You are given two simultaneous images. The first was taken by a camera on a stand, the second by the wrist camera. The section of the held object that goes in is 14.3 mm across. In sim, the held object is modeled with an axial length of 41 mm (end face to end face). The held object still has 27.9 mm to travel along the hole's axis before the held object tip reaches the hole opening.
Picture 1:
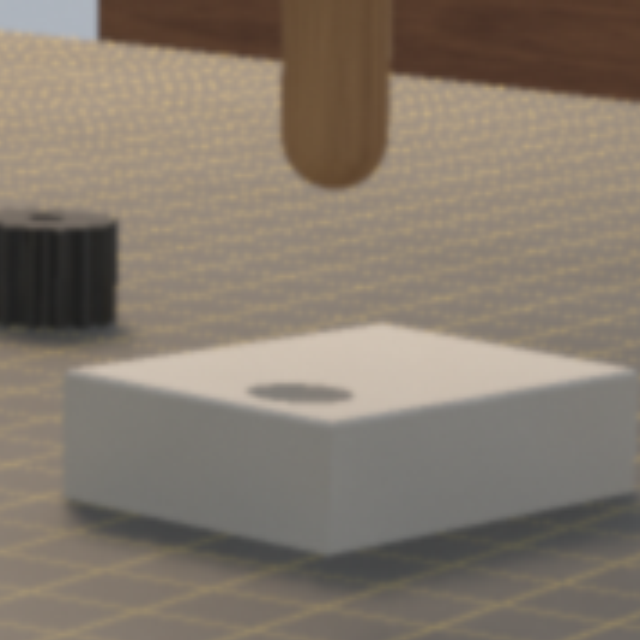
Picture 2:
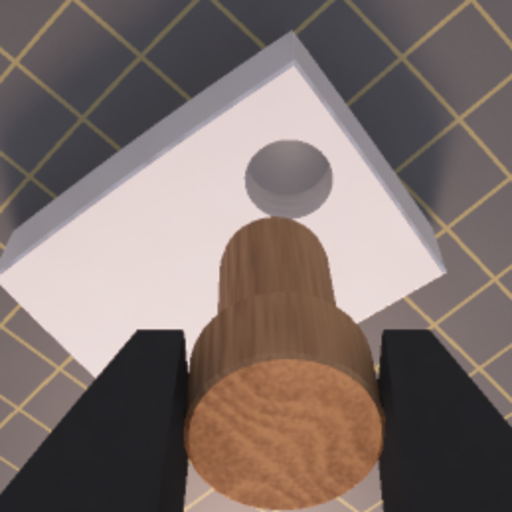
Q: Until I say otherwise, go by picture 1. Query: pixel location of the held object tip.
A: [333, 188]
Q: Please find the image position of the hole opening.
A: [300, 393]
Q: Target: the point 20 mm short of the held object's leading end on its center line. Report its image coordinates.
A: [336, 35]
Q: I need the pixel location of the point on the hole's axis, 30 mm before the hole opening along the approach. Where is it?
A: [306, 168]
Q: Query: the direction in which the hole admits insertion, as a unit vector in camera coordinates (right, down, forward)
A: [-0.06, 0.96, 0.28]
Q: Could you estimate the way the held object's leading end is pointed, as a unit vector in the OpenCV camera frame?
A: [-0.06, 0.94, 0.34]
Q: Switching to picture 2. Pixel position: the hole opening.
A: [288, 180]
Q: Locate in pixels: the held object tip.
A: [272, 247]
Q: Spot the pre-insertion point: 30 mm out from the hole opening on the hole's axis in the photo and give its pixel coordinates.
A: [294, 274]
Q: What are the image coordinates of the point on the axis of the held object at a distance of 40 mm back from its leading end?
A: [285, 431]
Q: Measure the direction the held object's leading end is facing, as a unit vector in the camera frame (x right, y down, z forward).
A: [-0.04, -0.56, 0.83]
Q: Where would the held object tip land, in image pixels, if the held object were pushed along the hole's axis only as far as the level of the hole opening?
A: [271, 162]
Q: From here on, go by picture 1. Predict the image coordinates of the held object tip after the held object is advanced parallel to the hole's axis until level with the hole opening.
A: [326, 397]
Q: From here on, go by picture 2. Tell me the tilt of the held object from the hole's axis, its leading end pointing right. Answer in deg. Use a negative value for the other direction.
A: -1.3
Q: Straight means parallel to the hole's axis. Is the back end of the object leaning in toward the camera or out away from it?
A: toward
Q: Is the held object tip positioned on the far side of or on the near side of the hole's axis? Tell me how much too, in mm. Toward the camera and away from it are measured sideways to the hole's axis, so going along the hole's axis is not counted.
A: Near side, 3.3 mm
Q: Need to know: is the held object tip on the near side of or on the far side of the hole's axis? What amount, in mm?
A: Near side, 3.3 mm
